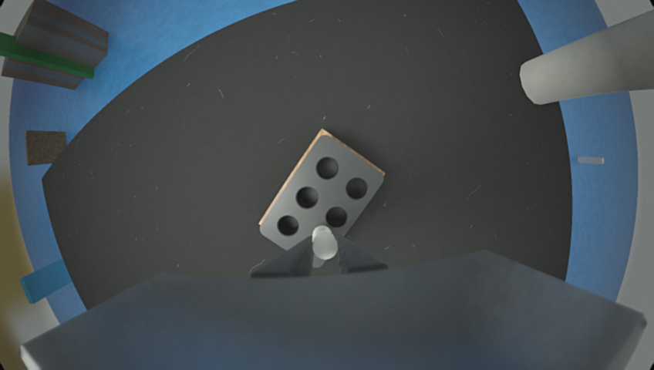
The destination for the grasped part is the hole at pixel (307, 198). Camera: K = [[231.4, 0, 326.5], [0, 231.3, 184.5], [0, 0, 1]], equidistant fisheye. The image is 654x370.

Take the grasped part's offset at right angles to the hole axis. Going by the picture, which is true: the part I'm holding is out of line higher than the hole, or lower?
lower

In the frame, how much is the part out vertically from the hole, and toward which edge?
34.7 mm, toward the bottom edge

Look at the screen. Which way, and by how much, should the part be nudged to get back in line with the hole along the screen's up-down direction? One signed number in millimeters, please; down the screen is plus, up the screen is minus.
-34.7 mm

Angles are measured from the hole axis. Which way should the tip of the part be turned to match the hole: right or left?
Right

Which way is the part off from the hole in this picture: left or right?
right

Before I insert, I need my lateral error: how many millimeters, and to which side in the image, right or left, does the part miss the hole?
13.7 mm, right

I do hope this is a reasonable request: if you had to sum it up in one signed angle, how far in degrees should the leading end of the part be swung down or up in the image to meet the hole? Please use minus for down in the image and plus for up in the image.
+10°

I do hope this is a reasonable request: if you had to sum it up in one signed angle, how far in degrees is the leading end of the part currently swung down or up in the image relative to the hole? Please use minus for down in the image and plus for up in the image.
-10°

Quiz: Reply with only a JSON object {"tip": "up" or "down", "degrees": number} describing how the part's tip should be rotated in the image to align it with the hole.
{"tip": "up", "degrees": 10}
